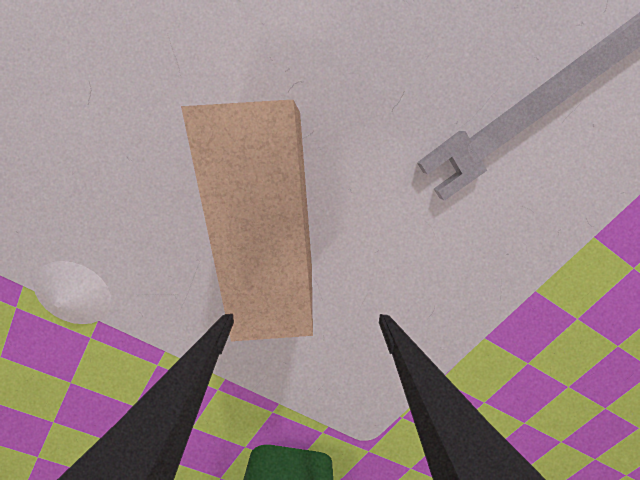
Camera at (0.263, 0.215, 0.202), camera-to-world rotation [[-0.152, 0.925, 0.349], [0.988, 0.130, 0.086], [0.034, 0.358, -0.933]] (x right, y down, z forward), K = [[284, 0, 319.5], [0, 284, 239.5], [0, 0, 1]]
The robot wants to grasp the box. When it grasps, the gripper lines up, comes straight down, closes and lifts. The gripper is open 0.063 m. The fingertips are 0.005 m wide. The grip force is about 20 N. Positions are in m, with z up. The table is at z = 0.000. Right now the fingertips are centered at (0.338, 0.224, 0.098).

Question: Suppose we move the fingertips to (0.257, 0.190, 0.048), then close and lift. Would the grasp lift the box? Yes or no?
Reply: Yes

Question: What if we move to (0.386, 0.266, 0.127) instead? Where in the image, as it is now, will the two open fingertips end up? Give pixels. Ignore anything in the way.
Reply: (313, 469) and (465, 466)

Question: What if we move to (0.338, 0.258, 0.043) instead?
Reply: (310, 268) and (409, 269)
